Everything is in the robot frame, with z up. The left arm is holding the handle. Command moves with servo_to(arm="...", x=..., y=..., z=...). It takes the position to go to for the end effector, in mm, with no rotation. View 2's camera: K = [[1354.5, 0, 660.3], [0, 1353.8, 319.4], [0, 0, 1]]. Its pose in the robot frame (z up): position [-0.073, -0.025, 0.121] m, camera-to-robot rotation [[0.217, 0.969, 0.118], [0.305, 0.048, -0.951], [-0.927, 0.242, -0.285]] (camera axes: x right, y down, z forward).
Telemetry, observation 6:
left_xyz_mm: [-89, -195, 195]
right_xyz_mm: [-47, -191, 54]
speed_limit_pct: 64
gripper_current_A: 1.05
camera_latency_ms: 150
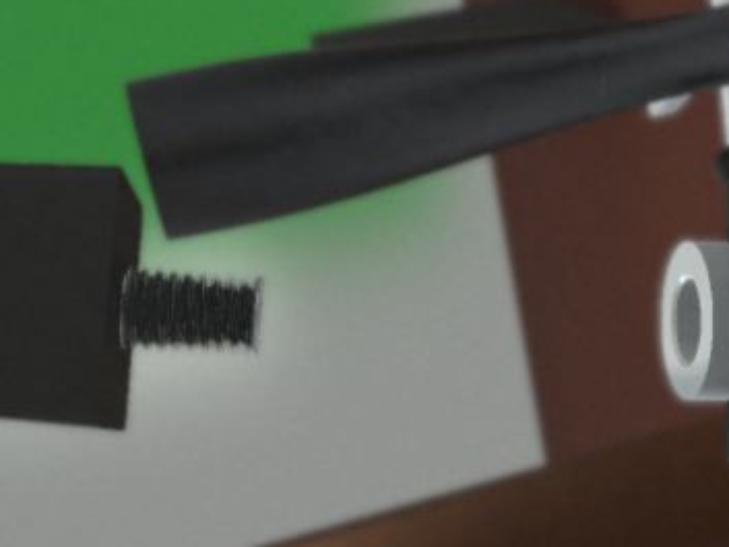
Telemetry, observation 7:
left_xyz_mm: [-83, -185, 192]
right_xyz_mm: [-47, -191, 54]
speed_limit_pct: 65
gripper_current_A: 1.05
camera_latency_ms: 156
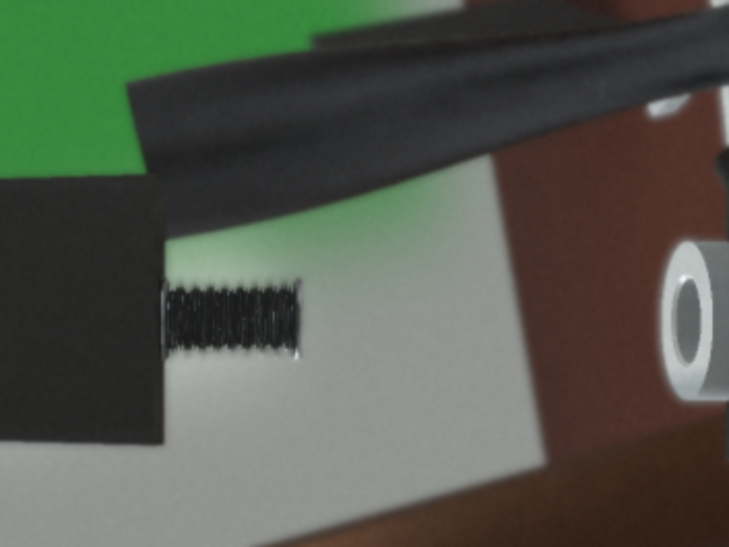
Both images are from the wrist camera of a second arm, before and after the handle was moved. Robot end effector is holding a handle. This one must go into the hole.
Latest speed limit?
65%

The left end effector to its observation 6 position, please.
servo_to(arm="left", x=-89, y=-195, z=195)

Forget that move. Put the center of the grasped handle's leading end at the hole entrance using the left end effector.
servo_to(arm="left", x=-71, y=-185, z=147)
